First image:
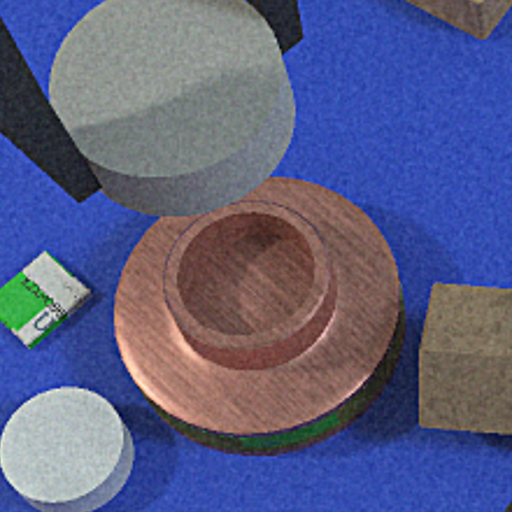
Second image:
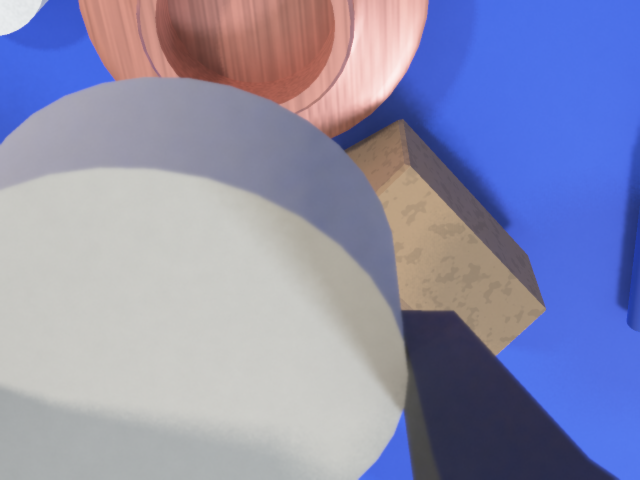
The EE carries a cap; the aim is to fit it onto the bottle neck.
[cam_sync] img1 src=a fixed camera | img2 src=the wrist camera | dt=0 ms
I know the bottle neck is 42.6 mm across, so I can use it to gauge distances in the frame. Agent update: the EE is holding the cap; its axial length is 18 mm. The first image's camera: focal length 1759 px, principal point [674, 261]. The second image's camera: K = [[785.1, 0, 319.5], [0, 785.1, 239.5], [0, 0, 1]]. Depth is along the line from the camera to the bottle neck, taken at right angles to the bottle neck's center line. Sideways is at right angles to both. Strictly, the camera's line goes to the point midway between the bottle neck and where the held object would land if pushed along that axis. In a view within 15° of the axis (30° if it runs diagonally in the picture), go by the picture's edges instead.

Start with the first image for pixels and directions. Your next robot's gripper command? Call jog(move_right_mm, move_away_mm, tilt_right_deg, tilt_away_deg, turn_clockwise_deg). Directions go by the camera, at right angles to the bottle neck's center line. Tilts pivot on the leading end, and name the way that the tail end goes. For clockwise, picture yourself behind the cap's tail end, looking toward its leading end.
jog(-0.4, 0.0, 0, 0, 0)
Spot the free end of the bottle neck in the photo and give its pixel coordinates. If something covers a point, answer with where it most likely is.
[246, 272]
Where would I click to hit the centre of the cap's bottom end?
[184, 119]
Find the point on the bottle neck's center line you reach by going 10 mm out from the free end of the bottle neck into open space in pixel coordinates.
[239, 255]
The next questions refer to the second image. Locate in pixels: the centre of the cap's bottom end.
[186, 271]
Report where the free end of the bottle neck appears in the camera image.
[245, 27]
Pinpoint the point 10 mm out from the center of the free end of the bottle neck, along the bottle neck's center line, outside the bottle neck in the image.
[240, 46]
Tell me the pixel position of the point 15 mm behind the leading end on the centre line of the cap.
[162, 364]
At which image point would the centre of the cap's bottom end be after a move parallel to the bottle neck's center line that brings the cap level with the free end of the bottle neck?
[247, 28]
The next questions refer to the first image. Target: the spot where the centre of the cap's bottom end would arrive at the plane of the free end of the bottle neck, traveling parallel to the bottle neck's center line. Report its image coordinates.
[247, 272]
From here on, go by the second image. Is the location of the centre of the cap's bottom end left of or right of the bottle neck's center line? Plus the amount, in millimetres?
0 mm
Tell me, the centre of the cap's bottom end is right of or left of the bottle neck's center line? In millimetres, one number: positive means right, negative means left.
0
